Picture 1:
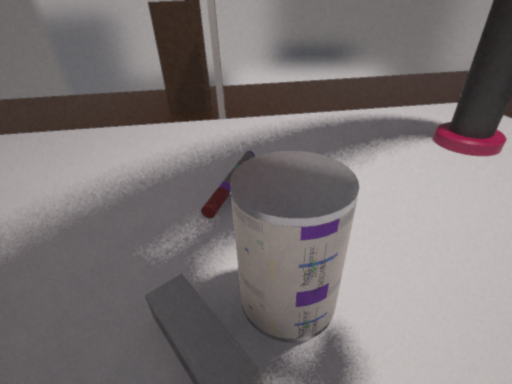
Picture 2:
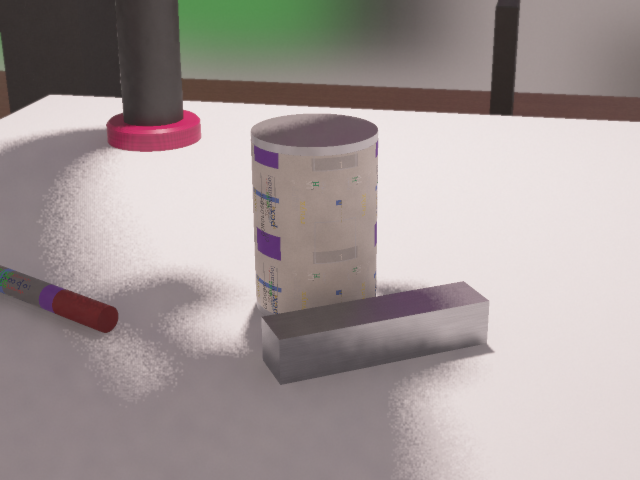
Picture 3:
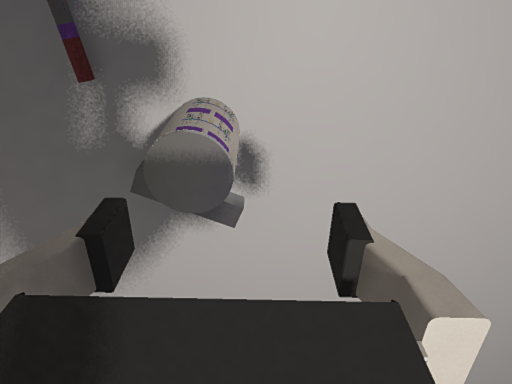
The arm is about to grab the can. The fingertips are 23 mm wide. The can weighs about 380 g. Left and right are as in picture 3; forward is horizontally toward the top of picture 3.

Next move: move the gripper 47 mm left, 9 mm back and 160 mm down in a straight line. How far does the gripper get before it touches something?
All the way
